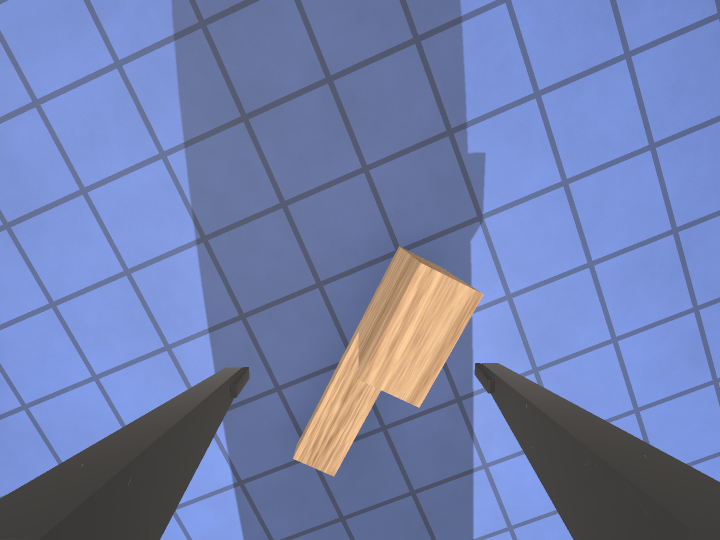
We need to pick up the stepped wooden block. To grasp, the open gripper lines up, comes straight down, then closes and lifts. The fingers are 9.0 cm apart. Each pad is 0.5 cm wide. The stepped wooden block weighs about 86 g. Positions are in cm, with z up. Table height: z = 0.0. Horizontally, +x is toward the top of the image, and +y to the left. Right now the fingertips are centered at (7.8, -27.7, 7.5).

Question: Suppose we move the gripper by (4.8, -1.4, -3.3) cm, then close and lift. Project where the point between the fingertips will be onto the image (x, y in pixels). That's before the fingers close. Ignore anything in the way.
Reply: (392, 244)

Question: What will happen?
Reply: A finger catches its edge, and pushes it aside.
